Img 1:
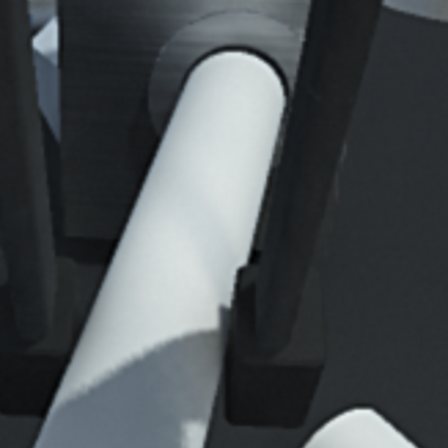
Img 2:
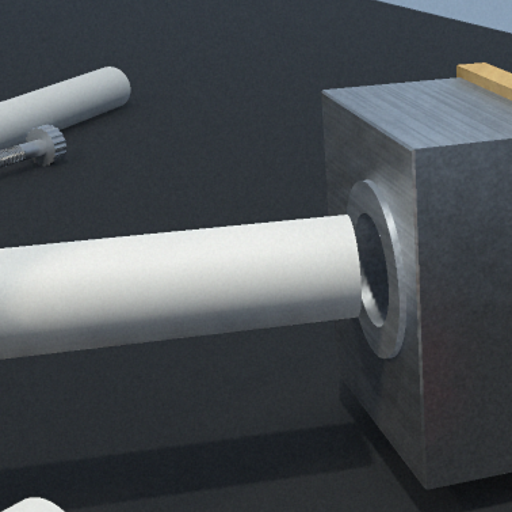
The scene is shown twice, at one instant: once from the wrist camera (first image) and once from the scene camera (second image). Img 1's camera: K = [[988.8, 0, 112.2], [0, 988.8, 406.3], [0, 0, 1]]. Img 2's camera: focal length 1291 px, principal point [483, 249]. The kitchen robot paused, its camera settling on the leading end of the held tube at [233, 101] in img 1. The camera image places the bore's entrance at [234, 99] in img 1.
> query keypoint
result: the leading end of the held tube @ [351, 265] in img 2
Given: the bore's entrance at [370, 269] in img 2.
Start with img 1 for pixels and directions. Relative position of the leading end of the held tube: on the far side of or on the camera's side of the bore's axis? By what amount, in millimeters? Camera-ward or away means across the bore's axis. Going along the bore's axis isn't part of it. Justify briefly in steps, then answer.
Img 1: tip at [233, 101], bore at [234, 99]
Img 2: tip at [351, 265], bore at [370, 269]
Let g be the gap along the axis, d the offset away from img 1's camera, and s the offset to the right in img 1
s ≈ -0.1 mm
In img 1 it looks 0.3 mm out along the axis: 0.42 g + 0.91 d = 0.3
In img 2 it looks 3.2 mm out along the axis: 0.96 g + 0.08 d - 0.25 s = 3.2
Solving: g = 3.4 mm, d = -1.2 mm
Answer: 1.2 mm to the camera's side
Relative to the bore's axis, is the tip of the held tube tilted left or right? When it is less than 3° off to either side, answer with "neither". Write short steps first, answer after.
Tip at [233, 101]
50 mm back along its center line: [184, 252]
If it were straight, that would be at [223, 255]
The difference has a component of 38.8 px left
At about 7.01 px/mm, that's 38.8 / 7.01 = 5.5 mm
Its back end leans asin(5.5 / 50) = 6° that way, so its tip points right
Answer: Right
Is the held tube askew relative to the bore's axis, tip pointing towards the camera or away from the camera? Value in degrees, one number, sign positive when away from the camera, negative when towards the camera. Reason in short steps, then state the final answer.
If it were straight, the held tube would be seen about 25° from end-on
It's seen about 26° from end-on
Its back end leans 26 - 25 = 1° away from the camera, so its tip points towards the camera
Answer: -1
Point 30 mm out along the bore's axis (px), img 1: [228, 180]
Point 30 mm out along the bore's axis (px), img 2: [200, 294]
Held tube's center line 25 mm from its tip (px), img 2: [207, 281]
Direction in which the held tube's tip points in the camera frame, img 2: [0.96, -0.10, 0.25]
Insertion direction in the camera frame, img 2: [0.93, -0.13, 0.35]
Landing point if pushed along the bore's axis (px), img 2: [370, 263]
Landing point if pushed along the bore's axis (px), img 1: [233, 93]
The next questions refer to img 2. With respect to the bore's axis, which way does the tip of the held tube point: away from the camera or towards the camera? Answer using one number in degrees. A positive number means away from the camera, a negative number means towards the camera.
-6
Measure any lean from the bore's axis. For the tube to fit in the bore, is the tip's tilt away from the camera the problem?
No
